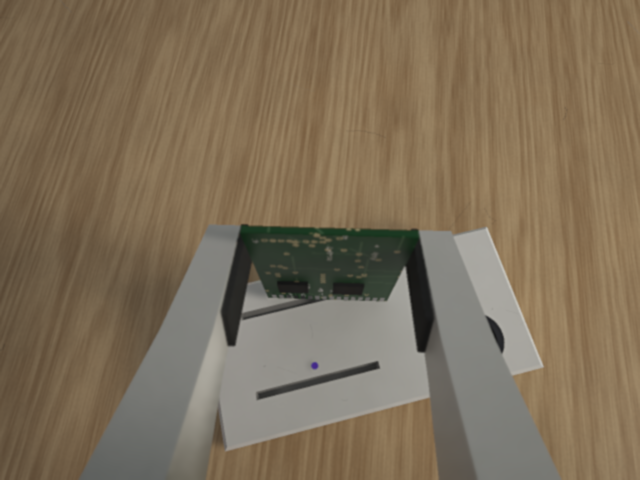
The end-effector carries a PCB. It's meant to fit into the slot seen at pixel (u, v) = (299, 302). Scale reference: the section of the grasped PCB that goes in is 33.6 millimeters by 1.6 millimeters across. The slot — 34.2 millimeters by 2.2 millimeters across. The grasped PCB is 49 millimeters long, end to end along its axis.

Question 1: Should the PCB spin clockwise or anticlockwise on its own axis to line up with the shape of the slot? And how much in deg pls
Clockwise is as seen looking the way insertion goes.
Anticlockwise, 16°

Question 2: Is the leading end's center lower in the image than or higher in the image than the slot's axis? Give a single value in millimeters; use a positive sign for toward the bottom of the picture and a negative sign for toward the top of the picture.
-1

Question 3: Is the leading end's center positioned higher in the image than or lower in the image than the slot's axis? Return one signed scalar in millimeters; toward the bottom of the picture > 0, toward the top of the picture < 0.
-1
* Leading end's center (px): (327, 297)
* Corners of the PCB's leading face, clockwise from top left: (268, 292), (386, 296), (386, 301), (268, 298)
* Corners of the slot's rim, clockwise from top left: (240, 313), (356, 285), (358, 292), (241, 320)
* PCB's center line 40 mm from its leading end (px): (328, 248)
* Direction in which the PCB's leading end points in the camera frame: [0.01, 0.36, 0.93]
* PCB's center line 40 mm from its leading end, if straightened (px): (328, 248)
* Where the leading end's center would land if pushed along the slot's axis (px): (327, 298)
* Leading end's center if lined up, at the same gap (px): (299, 301)
